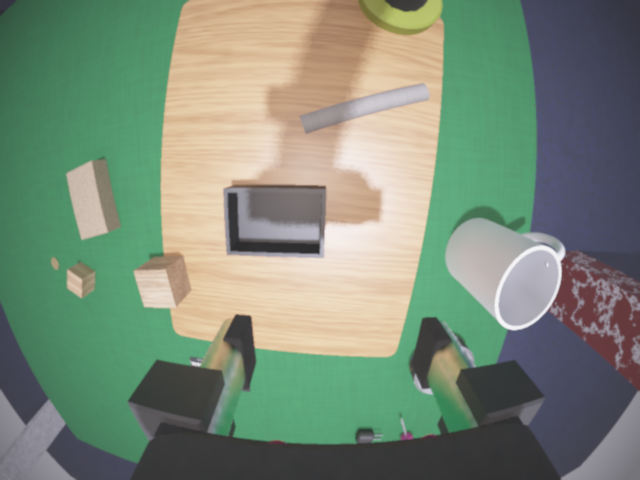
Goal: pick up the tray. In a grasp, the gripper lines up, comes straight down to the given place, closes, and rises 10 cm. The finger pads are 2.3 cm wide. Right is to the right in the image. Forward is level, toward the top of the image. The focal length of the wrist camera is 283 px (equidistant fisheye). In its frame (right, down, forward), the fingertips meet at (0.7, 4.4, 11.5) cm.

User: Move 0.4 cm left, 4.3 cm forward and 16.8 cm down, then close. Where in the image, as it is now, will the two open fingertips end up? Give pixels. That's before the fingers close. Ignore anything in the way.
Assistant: (285, 193) and (360, 195)

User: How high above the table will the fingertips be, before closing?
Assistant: 1.9 cm

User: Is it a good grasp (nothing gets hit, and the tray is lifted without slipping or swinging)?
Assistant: No.
